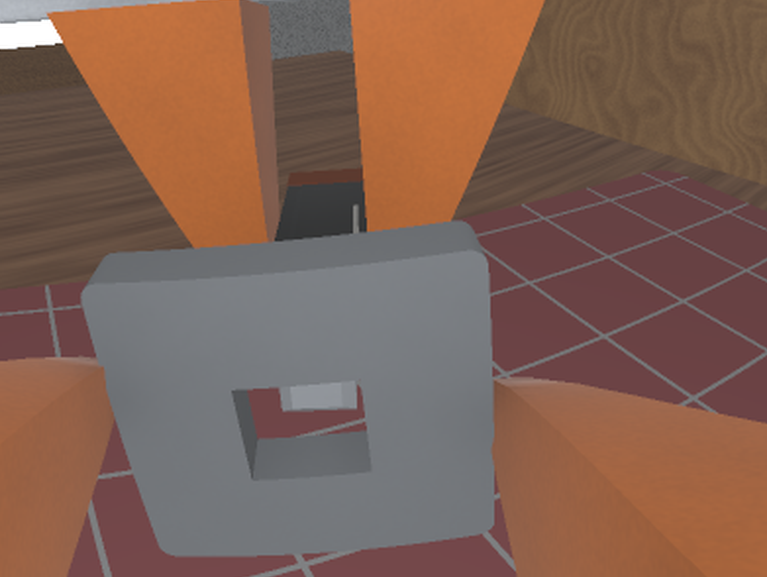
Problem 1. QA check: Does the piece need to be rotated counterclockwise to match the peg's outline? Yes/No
No

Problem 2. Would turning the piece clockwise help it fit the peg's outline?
Yes.

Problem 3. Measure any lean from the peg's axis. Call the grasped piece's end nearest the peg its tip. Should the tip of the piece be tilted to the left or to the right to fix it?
The tip should be tilted to the right.

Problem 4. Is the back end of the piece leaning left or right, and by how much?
Right, 2°

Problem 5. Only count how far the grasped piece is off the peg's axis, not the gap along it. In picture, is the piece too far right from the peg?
No

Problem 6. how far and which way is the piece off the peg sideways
1.2 mm left

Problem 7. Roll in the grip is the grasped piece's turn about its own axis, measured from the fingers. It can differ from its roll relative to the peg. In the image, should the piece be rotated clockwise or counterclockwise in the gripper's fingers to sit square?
clockwise

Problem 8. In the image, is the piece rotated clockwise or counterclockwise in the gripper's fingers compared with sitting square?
counterclockwise

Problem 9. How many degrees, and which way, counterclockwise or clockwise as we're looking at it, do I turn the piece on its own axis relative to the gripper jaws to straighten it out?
10 degrees clockwise

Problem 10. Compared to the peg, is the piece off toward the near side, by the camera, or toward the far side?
Toward the near side, 1.1 mm.

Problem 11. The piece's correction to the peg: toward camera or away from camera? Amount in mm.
Away from camera, 1.1 mm.

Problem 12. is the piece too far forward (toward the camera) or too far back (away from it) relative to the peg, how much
too far forward, 1.1 mm
